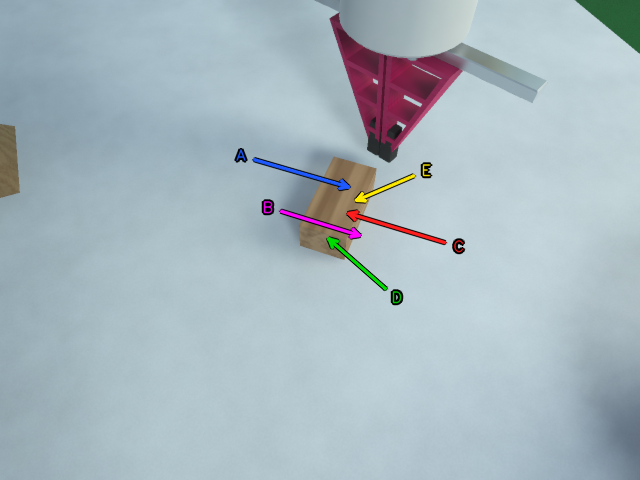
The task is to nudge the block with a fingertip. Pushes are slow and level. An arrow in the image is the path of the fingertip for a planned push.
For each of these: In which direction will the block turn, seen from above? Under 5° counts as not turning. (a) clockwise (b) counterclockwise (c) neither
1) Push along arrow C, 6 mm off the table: c
